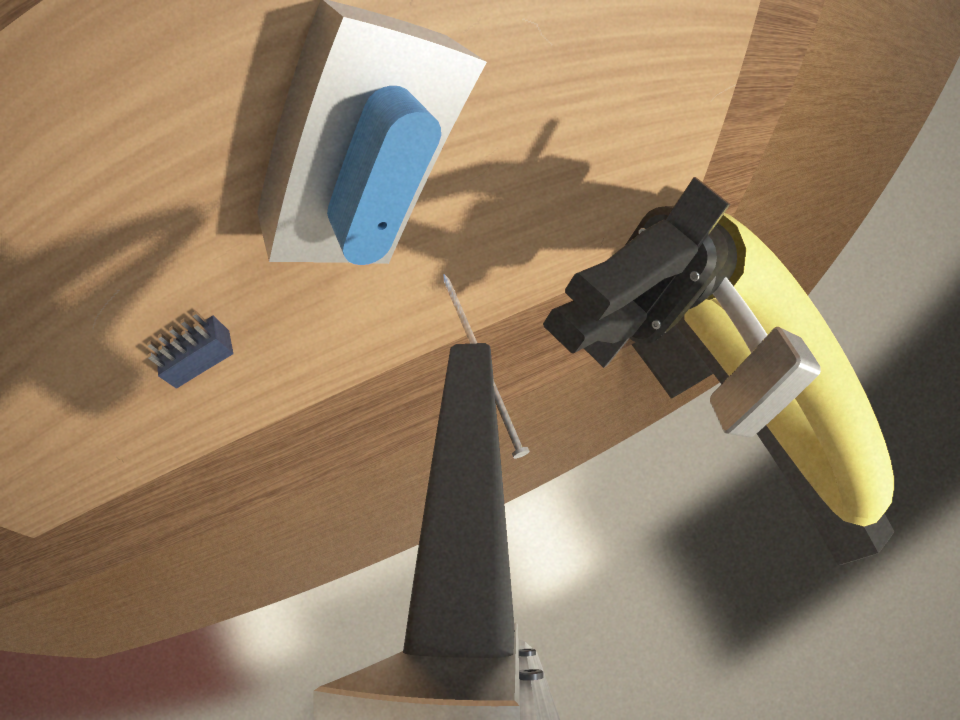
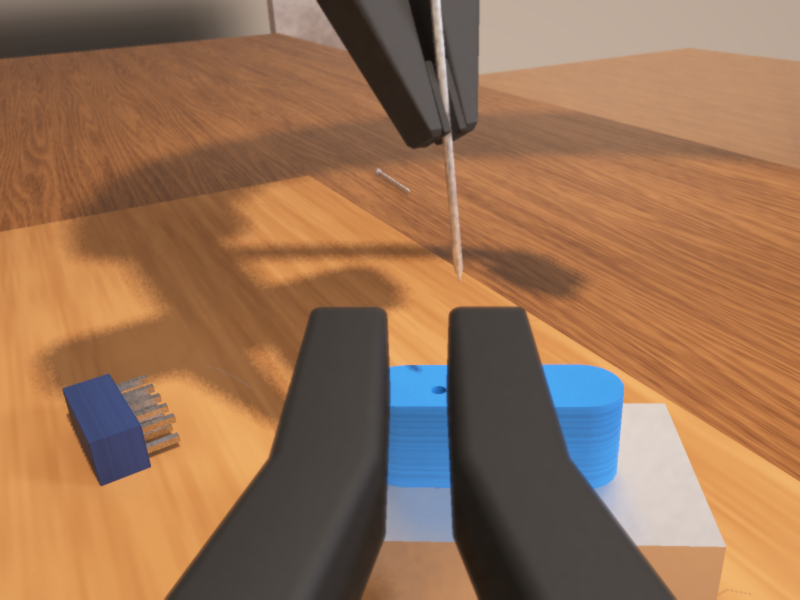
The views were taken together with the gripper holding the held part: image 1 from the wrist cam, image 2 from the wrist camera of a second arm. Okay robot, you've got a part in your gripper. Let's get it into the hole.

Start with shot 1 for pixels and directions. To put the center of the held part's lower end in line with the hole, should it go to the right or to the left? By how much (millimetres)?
Left, 9.2 mm
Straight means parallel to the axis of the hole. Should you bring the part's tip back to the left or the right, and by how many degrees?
The left, 6°
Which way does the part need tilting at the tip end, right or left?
Left
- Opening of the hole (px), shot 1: [382, 225]
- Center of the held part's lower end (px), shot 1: [443, 274]
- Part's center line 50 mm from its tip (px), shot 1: [505, 418]
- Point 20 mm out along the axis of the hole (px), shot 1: [402, 263]
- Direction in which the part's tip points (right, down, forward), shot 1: [-0.34, -0.81, 0.47]
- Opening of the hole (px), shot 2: [438, 390]
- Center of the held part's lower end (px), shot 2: [459, 281]
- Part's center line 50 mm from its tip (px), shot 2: [437, 25]
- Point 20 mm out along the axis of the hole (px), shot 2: [435, 313]
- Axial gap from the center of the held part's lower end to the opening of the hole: 31.2 mm
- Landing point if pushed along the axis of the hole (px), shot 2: [462, 408]
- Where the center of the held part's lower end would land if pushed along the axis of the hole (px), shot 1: [406, 214]
